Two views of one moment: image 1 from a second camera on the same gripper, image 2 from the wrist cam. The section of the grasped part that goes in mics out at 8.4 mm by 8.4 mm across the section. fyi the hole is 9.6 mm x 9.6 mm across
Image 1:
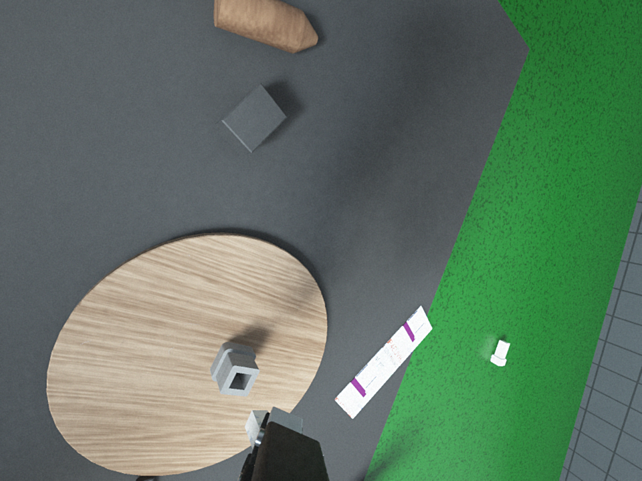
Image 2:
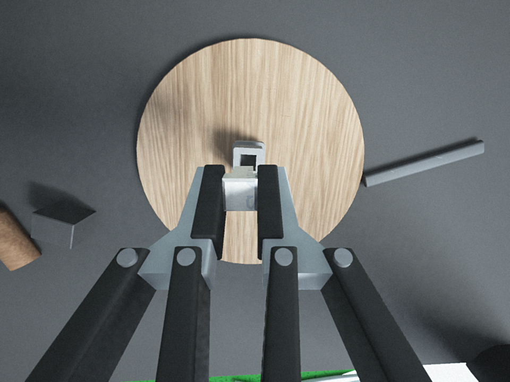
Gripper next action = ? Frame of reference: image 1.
Roll the grasped part 3° clockwise, as seen from its tail end. Shift the grasped part 1 mm left and 1 mm away from the camera. Then slide it straight in.
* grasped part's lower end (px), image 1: (256, 418)
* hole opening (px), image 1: (240, 381)
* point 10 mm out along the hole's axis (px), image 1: (245, 393)
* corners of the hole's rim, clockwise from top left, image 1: (236, 372), (251, 374), (244, 390), (228, 388)
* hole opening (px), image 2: (247, 162)
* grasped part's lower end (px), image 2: (243, 175)
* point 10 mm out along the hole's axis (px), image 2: (247, 166)
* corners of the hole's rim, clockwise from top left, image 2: (239, 154), (256, 154), (255, 171), (239, 170)
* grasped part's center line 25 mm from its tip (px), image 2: (240, 192)
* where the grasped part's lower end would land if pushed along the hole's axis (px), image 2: (246, 162)
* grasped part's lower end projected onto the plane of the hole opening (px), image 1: (241, 379)
